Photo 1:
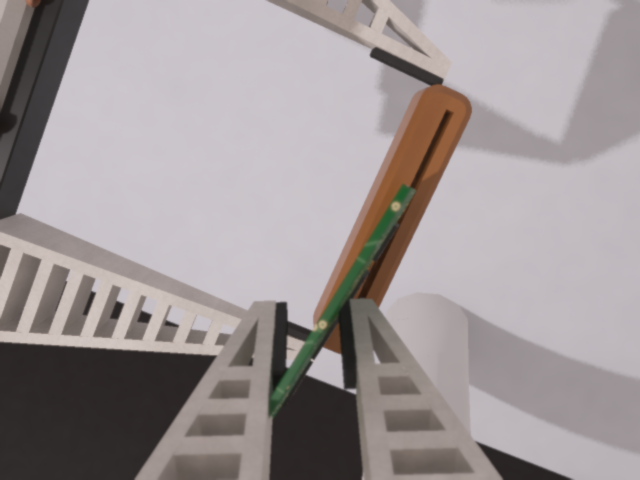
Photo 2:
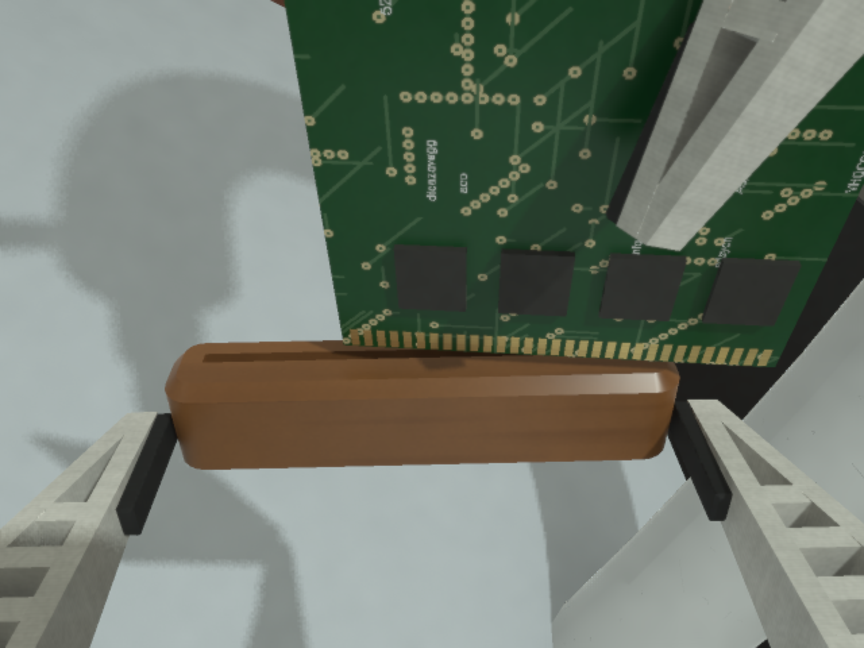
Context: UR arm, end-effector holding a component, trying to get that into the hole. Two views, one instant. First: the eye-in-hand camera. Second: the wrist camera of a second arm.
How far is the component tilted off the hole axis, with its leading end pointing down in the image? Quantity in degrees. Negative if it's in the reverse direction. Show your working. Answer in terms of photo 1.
Leading end at (350, 290)
50 mm back along its center line: (316, 335)
If it were straight, that would be at (370, 366)
The difference has a component of 28.5 px up in the image
At about 5.09 px/mm, that's 28.5 / 5.09 = 5.6 mm
Its back end leans asin(5.6 / 50) = 6° that way, so its leading end points down in the image
=> +6
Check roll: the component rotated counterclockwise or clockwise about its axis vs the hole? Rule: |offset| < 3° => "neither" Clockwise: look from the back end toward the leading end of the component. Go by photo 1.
clockwise
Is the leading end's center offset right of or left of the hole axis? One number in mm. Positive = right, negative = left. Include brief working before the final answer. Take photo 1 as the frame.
Leading end at (350, 290), hole at (397, 222)
Gap along the axis ≈ 2.7 mm
Pushed straight in, it lands at (350, 287)
Its miss has a component of 45.8 px left
Scale that way ≈ 3.65 px/mm
Offset = 45.8 / 3.65 = 12.5 mm
=> -12.5
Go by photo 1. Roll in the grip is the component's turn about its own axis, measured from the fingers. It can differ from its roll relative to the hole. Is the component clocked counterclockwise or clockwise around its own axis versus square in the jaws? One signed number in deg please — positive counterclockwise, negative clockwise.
-32
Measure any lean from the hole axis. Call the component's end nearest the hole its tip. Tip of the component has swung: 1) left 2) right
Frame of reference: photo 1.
2
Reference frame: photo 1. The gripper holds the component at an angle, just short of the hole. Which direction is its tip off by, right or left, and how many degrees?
Right, 11 degrees
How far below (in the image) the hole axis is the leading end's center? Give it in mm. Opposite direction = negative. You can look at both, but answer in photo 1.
+18.2
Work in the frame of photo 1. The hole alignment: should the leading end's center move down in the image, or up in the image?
up
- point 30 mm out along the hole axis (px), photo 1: (418, 245)
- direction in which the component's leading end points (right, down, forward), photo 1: [0.18, -0.08, 0.98]
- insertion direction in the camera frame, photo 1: [-0.02, -0.19, 0.98]
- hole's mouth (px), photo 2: (410, 353)
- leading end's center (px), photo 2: (554, 352)
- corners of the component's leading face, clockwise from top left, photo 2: (352, 338), (764, 359), (766, 367), (351, 346)
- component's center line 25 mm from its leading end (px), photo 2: (572, 225)
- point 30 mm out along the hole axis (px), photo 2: (404, 174)
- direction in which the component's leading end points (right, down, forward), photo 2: [0.03, 0.67, 0.74]
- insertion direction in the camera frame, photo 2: [0.01, 0.82, 0.57]
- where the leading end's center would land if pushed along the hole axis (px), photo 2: (552, 367)
